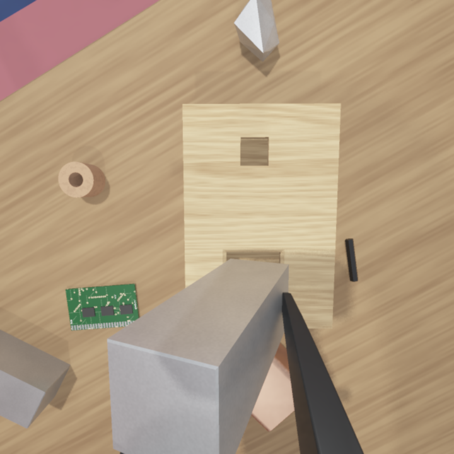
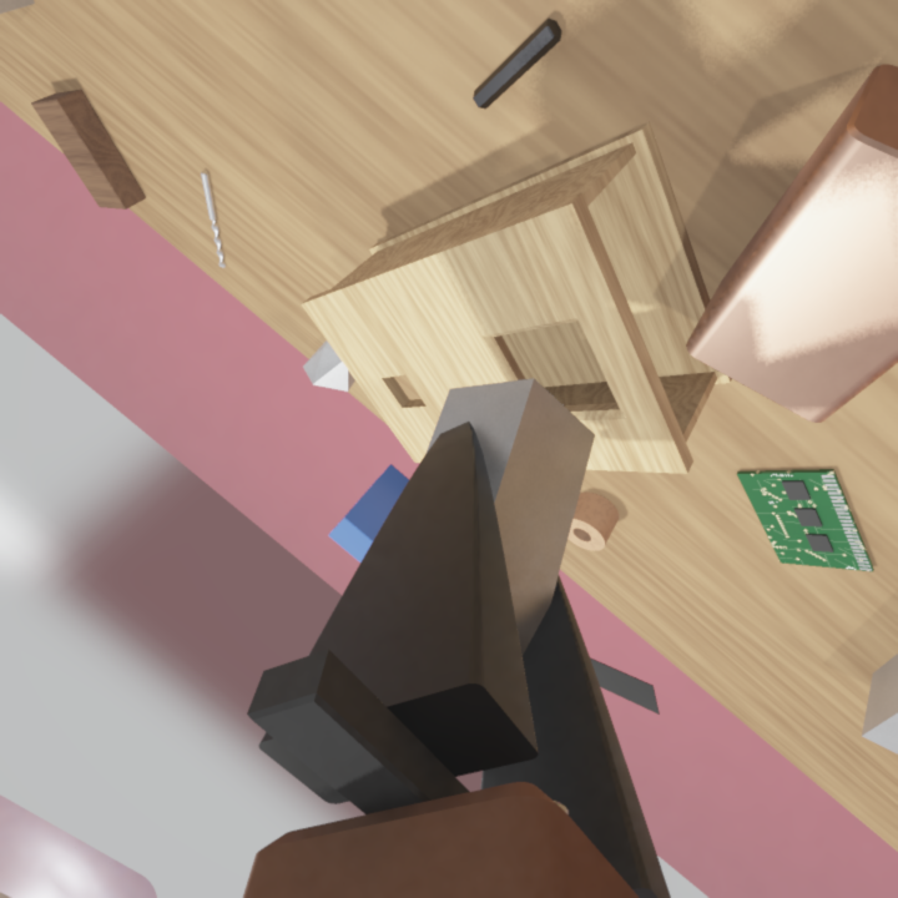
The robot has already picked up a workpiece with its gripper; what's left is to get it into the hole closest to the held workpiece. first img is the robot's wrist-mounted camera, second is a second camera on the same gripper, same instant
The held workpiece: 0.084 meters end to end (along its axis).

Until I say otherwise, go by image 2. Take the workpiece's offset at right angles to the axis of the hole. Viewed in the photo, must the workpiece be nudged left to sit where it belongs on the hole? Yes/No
No

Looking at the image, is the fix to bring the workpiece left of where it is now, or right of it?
The fix is to bring it right.

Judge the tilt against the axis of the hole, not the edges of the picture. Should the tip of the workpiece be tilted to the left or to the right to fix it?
The tip should be tilted to the right.

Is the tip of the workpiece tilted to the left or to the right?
The tip is tilted to the left.

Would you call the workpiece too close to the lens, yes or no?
Yes

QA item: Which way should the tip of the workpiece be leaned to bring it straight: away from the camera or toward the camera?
The tip should be leaned 12° away from the camera.
